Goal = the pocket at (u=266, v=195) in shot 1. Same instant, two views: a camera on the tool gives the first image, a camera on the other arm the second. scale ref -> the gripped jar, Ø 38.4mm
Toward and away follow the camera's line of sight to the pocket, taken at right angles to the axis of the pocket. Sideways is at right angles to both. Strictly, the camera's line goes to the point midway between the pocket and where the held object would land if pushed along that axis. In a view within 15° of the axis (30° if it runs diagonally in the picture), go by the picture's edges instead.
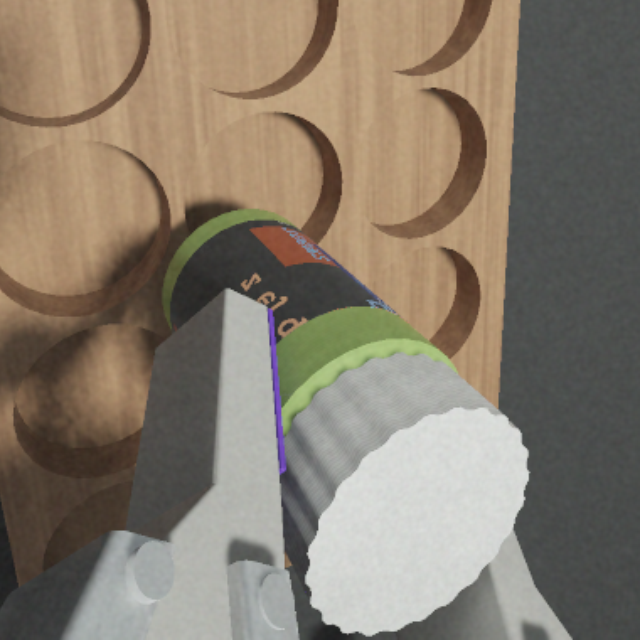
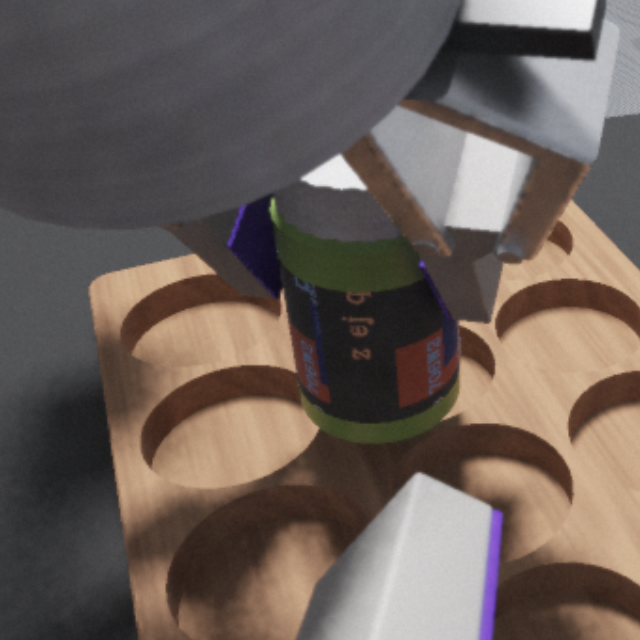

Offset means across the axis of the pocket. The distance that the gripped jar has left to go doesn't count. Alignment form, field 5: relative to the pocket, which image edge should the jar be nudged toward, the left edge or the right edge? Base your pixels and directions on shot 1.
Right edge
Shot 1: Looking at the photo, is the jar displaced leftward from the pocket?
Yes
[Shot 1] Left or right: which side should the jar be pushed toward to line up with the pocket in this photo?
right
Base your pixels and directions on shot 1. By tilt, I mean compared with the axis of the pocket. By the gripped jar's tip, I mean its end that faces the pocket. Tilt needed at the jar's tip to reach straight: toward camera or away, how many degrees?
Away, 2.7°
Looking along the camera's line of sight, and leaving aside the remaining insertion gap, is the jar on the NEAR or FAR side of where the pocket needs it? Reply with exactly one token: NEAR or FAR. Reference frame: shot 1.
FAR
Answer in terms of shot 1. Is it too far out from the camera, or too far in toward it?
Too far out from the camera, 5.5 mm.
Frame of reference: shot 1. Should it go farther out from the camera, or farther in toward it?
Farther in toward the camera, 5.5 mm.
